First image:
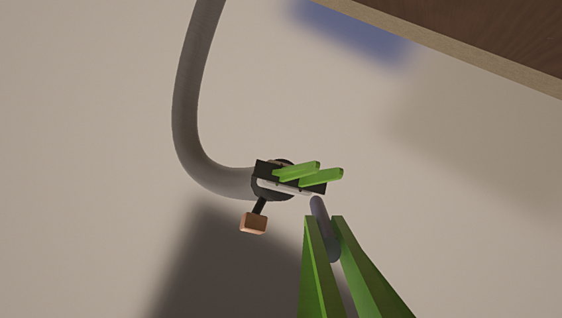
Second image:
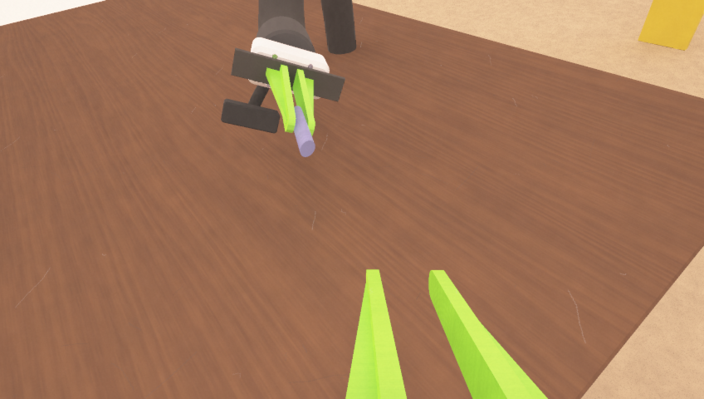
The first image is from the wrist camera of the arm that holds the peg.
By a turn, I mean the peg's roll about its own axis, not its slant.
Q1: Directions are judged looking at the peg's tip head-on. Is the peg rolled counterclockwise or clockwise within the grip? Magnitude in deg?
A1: 13° clockwise
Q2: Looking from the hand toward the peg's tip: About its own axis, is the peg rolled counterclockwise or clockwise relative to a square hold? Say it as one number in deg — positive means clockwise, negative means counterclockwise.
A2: -13
